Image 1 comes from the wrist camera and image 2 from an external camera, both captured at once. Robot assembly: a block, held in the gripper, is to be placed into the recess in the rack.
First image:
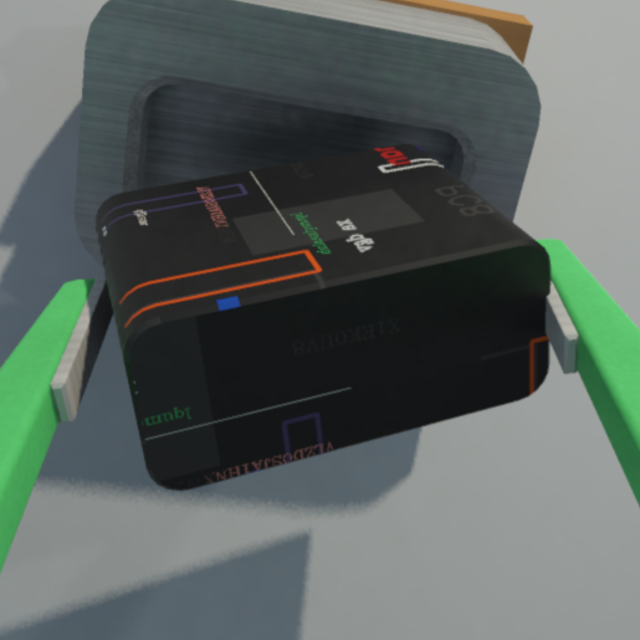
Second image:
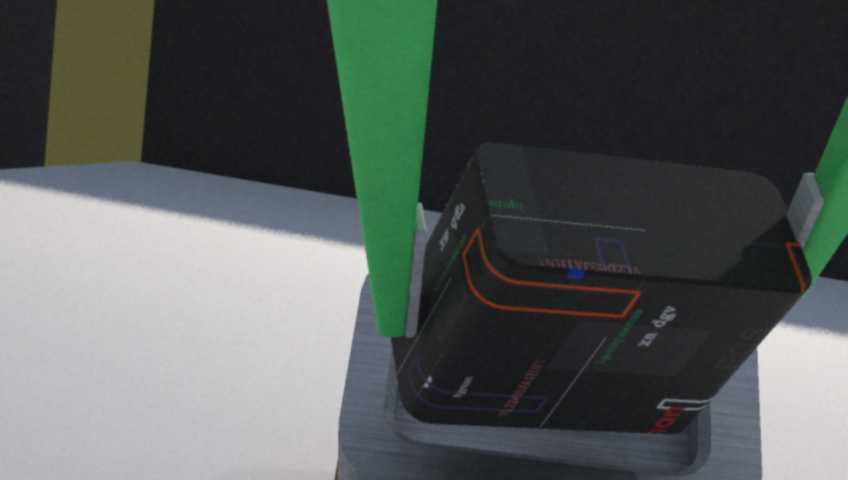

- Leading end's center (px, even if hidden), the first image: (276, 236)
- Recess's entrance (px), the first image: (300, 181)
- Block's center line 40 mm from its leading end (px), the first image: (348, 348)
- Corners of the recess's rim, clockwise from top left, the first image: (143, 82), (471, 138), (440, 270), (130, 224)
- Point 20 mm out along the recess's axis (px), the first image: (298, 226)
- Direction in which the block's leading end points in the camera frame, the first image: [-0.36, -0.39, 0.85]
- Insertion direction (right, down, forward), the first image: [-0.09, -0.43, 0.90]
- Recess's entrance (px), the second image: (549, 390)
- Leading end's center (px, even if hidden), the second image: (539, 370)
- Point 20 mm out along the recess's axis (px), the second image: (562, 331)
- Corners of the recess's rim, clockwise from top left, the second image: (407, 314), (699, 349), (700, 470), (390, 432)
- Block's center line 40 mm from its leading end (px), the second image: (634, 233)
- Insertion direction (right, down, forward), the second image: [-0.05, 0.61, 0.79]
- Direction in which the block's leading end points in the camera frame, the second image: [-0.32, 0.61, 0.72]
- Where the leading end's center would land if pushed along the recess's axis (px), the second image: (531, 410)
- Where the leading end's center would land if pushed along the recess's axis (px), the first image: (279, 204)
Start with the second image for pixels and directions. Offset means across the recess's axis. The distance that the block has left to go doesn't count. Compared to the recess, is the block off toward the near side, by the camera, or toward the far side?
Toward the near side, 5 mm.
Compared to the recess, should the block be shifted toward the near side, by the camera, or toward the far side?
Toward the far side, 5 mm.
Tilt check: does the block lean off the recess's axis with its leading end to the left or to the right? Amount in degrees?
Left, 15°
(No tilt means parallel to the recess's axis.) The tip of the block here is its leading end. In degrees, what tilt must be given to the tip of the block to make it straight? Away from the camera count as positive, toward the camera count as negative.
+6°
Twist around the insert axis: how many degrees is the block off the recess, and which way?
15°, counterclockwise
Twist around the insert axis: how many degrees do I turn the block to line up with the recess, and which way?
15°, clockwise
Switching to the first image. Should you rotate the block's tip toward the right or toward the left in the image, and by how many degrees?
Toward the right, 16°
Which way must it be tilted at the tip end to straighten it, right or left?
right
